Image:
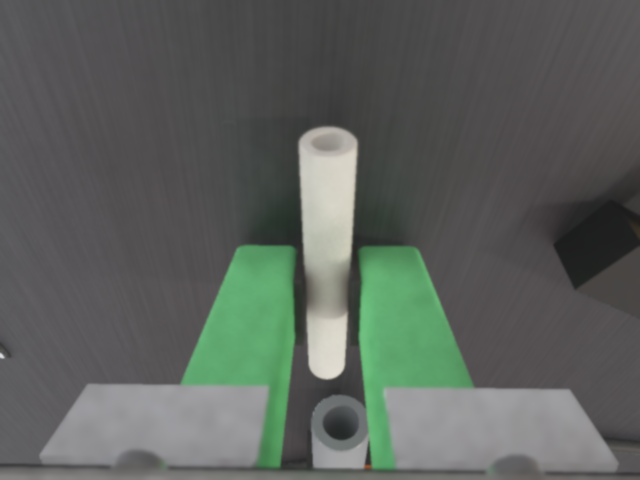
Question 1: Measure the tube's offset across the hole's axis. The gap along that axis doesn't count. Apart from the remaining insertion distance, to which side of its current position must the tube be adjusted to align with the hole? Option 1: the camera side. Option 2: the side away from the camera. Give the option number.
1

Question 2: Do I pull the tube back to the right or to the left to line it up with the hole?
right

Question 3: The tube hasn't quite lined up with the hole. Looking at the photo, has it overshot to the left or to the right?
It has overshot to the left.

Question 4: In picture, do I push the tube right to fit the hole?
Yes
